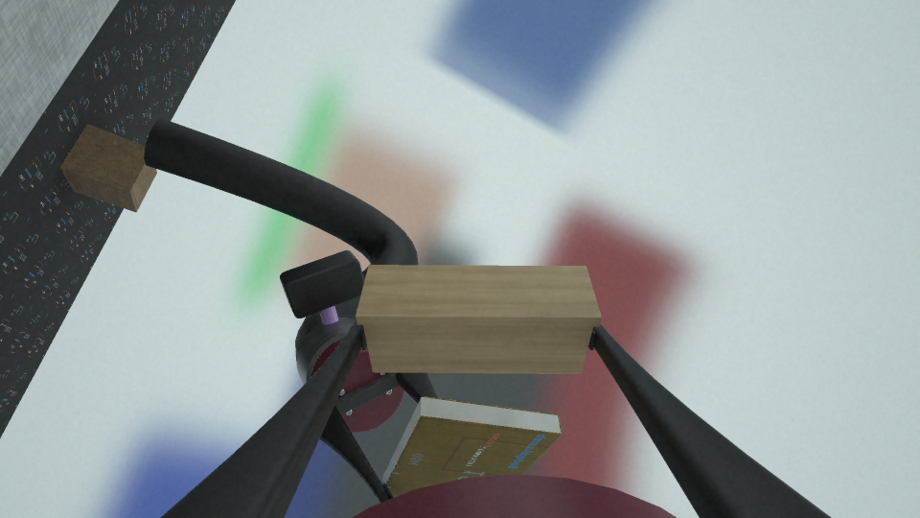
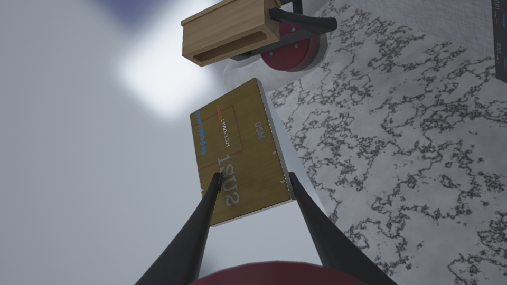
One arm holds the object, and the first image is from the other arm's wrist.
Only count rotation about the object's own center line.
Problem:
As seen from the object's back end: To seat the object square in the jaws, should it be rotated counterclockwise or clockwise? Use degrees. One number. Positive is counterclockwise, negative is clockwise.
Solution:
-32
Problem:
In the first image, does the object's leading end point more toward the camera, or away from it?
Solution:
toward
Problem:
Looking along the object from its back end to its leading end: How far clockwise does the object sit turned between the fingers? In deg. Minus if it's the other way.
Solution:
-32
